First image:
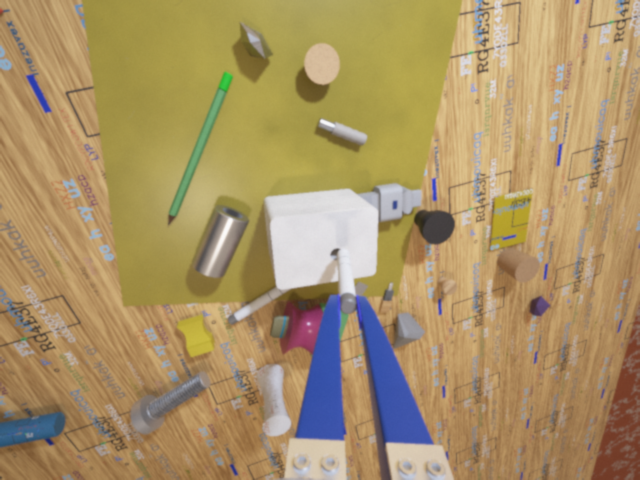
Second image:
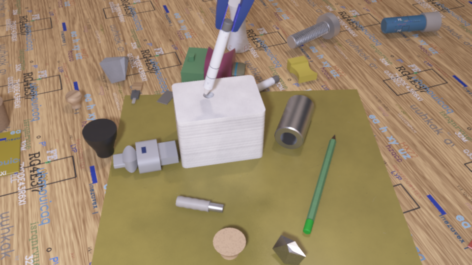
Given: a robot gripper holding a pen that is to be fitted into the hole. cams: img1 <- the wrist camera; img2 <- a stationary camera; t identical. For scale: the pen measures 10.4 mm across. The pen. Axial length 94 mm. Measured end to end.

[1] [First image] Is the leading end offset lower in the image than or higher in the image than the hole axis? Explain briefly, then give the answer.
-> Leading end at [342, 249], hole at [336, 254]
Gap along the axis ≈ 4.4 mm
Pushed straight in, it lands at [341, 247]
Its miss has a component of 6.6 px up in the image
Scale that way ≈ 1.03 px/mm
Offset = 6.6 / 1.03 = 6.4 mm
So: higher
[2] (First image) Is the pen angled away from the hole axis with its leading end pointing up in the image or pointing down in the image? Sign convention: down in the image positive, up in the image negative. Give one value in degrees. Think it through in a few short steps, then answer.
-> Leading end at [342, 249]
50 mm back along its center line: [345, 274]
If it were straight, that would be at [363, 276]
The difference has a component of 3.2 px up in the image
At about 1.22 px/mm, that's 3.2 / 1.22 = 2.6 mm
Its tail end leans asin(2.6 / 50) = 3° that way, so its leading end points down in the image
So: 3
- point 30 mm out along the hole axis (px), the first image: [347, 269]
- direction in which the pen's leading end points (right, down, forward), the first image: [0.03, -0.34, 0.94]
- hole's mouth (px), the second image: [208, 94]
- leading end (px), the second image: [205, 95]
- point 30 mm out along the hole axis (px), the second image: [207, 72]
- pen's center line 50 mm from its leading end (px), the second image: [216, 58]
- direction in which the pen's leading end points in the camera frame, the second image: [-0.27, 0.69, 0.67]
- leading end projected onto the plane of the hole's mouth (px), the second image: [205, 98]
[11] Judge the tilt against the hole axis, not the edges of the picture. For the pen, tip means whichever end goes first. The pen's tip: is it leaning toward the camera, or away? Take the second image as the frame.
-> away
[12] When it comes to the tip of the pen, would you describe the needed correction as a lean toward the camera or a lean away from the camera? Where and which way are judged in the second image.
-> Toward
